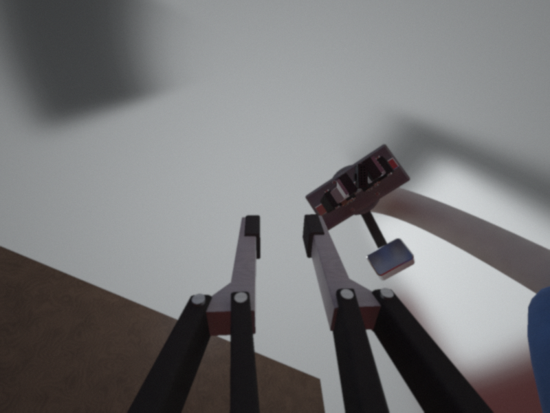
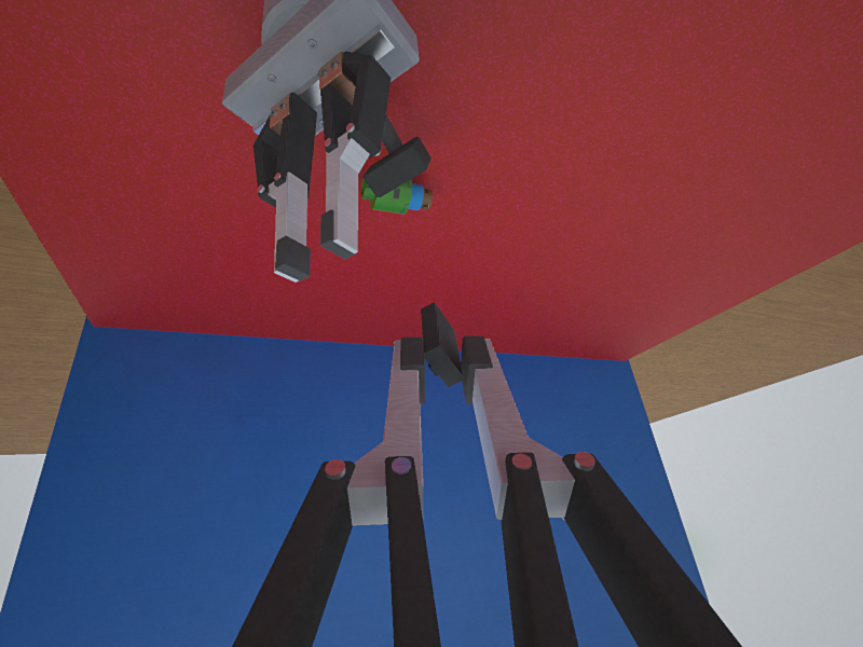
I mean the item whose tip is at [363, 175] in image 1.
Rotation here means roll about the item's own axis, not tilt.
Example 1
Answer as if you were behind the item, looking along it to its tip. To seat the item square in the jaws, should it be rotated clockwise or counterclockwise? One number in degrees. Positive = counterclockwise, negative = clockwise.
-31
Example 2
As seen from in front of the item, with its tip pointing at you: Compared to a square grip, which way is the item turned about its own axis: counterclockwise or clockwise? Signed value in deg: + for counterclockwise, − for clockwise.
-31
